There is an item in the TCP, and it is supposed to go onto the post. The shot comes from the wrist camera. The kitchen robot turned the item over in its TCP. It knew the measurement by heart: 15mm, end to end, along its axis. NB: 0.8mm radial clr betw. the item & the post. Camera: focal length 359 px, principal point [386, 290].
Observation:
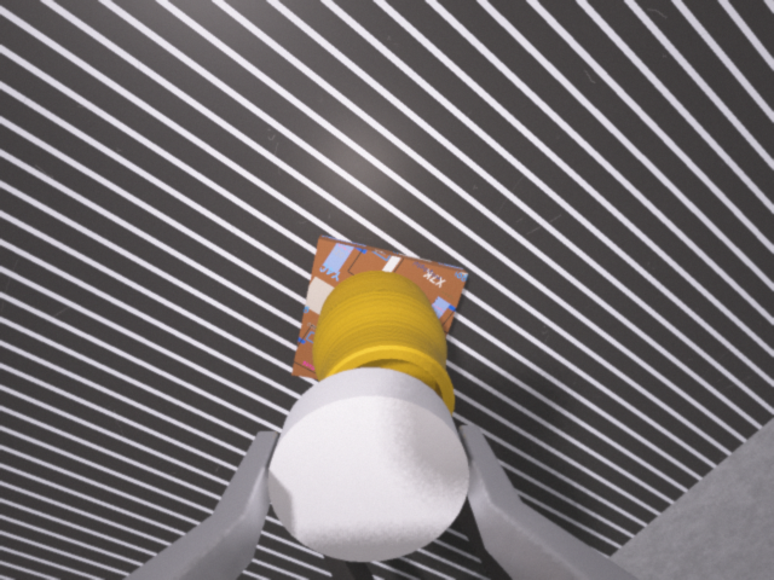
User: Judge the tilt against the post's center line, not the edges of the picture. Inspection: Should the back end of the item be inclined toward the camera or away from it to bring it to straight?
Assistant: The back end should be inclined 4° away from the camera.
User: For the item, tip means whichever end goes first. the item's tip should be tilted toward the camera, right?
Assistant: yes
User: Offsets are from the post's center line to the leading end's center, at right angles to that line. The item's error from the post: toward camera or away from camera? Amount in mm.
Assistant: Away from camera, 2.5 mm.
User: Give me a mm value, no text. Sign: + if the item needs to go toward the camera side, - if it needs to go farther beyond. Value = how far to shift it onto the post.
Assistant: 2.5
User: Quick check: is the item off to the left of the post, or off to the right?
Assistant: It's off to the left.
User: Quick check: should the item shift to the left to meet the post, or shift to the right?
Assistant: It should shift to the right.
